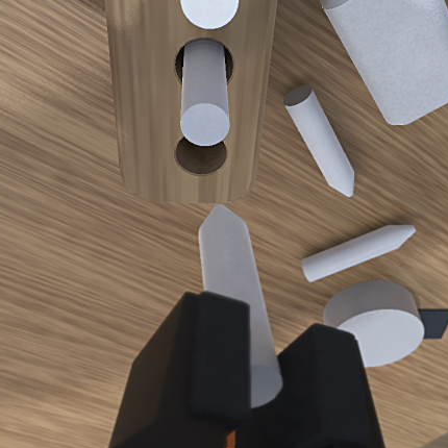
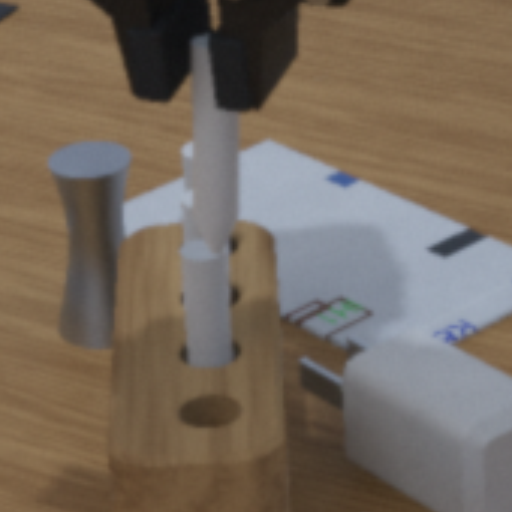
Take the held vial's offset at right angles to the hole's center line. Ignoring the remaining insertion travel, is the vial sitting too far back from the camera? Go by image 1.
No.
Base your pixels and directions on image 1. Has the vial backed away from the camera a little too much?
No
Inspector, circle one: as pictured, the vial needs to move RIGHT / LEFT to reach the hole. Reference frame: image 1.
Left
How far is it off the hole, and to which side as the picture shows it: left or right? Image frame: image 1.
3.4 mm to the right
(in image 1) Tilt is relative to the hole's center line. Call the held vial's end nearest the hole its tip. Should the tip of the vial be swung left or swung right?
It should be swung right.
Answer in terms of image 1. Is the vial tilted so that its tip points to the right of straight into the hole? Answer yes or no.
no
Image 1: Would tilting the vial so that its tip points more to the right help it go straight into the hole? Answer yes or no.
yes
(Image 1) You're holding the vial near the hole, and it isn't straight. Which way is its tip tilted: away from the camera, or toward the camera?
away
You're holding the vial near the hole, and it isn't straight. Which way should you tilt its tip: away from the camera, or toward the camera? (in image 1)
toward
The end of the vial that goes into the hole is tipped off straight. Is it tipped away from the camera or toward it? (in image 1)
away
